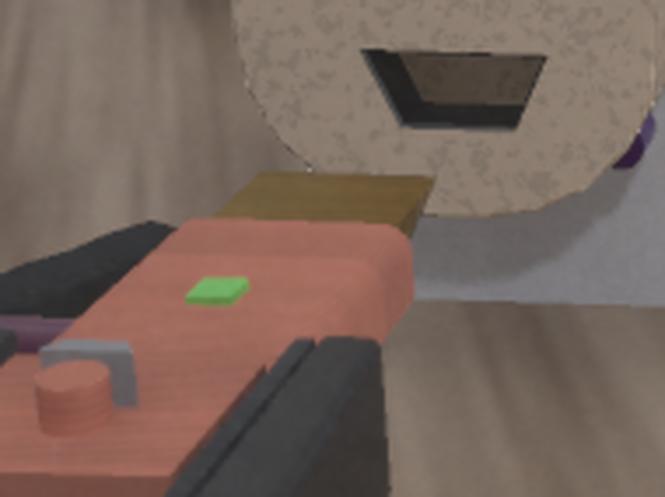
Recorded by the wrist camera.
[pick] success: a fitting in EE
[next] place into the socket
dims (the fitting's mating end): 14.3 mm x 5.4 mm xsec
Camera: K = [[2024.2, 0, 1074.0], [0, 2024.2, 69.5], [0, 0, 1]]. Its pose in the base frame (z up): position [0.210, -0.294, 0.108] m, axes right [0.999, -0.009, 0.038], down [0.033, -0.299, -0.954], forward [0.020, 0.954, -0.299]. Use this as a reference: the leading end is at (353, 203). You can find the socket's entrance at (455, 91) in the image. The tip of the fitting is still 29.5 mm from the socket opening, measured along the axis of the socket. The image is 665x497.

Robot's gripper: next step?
It's lined up and straight, so push it straight in.
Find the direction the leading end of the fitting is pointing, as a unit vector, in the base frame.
[0.00, 1.00, 0.00]
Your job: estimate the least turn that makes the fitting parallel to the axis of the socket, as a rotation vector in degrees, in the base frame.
[0, 0, 0]
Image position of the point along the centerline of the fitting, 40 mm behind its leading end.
(142, 434)
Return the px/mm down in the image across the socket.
10.0
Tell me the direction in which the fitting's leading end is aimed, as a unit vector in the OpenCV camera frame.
[-0.01, -0.30, 0.95]
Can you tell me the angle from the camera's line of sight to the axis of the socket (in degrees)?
24.2°
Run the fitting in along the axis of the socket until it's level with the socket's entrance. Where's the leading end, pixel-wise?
(455, 91)
